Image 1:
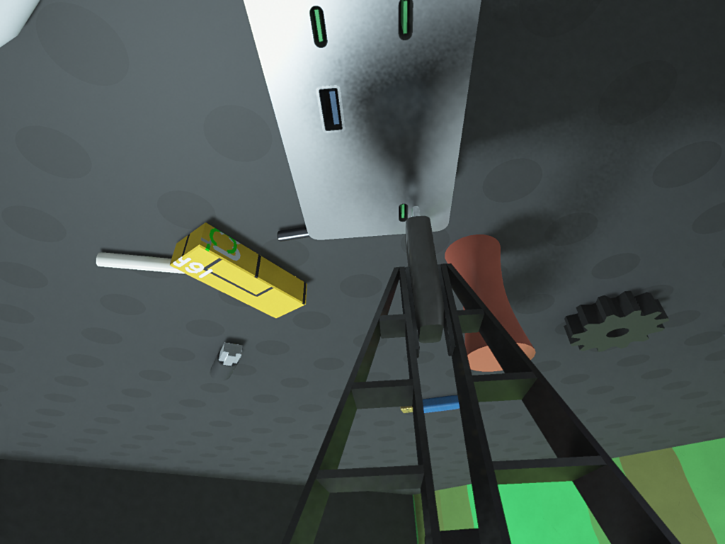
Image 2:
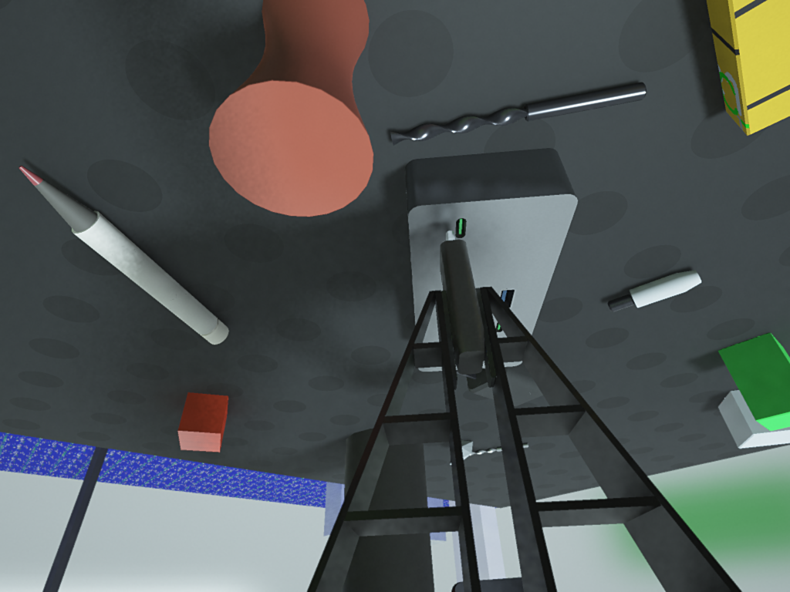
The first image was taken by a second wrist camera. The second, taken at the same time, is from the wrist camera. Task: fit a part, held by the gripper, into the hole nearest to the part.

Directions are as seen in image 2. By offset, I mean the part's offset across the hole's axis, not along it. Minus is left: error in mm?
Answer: -4.0 mm
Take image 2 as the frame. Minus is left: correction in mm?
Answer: 4.0 mm
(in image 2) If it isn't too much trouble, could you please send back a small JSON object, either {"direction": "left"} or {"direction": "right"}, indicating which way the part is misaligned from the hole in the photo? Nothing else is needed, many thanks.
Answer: {"direction": "left"}
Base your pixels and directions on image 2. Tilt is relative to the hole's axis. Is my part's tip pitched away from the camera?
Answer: Yes.
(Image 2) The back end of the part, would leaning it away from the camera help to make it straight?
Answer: Yes
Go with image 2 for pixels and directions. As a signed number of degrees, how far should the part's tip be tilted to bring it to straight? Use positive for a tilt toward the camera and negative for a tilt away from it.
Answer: +2°
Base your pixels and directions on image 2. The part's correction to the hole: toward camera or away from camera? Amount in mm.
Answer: Toward camera, 1.3 mm.
